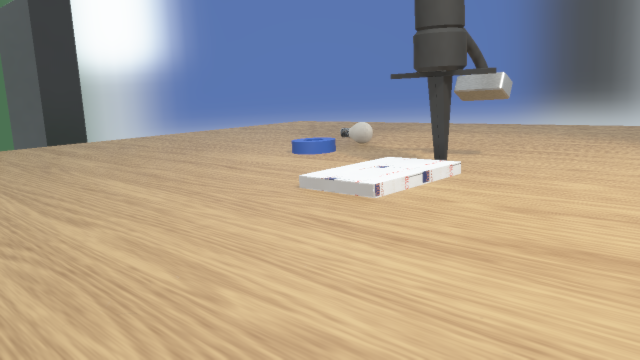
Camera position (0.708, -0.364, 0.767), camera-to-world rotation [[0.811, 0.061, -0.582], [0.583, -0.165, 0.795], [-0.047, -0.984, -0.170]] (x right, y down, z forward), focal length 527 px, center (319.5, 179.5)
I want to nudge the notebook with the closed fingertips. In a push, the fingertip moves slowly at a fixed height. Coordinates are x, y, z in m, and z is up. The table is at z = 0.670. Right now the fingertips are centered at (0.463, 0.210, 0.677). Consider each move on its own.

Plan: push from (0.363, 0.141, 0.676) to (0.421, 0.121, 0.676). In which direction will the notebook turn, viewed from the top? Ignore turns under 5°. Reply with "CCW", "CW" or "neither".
neither

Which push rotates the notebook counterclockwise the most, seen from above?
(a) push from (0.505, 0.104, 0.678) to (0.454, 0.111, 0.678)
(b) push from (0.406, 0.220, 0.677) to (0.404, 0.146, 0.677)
(b)

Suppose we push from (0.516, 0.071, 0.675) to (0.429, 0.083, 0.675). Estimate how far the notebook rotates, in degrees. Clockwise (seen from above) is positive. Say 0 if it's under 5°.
29

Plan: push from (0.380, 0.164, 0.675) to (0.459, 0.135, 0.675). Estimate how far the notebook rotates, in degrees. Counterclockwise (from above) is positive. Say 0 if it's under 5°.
-30

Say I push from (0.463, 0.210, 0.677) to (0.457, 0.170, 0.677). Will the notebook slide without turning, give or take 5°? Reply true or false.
true

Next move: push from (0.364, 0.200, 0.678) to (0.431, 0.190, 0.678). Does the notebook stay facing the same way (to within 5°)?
No

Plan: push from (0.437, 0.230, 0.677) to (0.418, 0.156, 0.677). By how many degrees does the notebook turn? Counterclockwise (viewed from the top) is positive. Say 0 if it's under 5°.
9

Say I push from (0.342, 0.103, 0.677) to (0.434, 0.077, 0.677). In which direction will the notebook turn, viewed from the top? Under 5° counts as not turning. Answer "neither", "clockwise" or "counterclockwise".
counterclockwise

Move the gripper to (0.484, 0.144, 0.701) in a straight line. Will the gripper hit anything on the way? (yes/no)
no

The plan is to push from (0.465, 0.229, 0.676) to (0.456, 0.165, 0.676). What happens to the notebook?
It slides along with almost no turn.

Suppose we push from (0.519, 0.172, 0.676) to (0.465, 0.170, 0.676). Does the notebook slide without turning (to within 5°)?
No

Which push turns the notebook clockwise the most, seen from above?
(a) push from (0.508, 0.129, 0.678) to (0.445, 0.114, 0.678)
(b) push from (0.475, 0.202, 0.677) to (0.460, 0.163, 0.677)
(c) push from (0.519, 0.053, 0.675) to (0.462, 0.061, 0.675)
(c)
